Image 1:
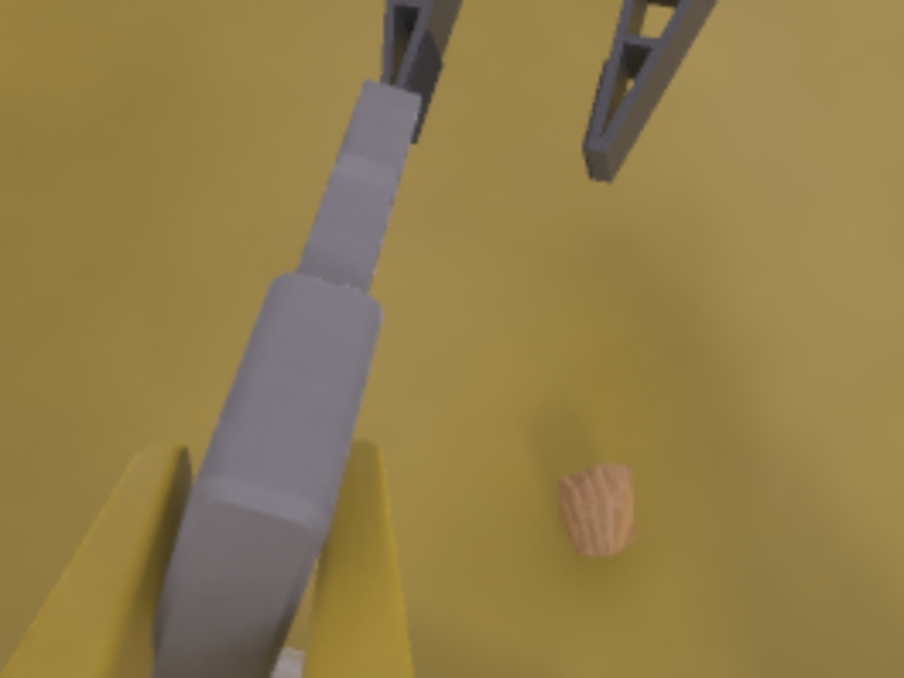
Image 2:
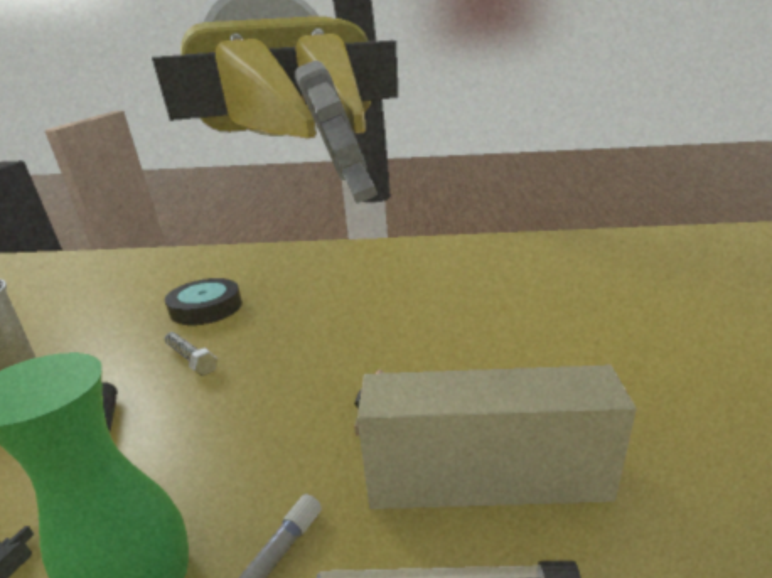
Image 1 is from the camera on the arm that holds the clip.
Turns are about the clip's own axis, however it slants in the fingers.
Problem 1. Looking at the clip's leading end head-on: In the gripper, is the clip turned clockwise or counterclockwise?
Counterclockwise
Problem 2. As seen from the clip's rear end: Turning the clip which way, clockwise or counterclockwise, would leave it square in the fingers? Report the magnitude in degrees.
17 deg counterclockwise
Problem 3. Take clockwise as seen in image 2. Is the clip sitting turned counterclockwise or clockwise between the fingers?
Counterclockwise
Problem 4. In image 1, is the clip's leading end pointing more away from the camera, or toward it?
Away
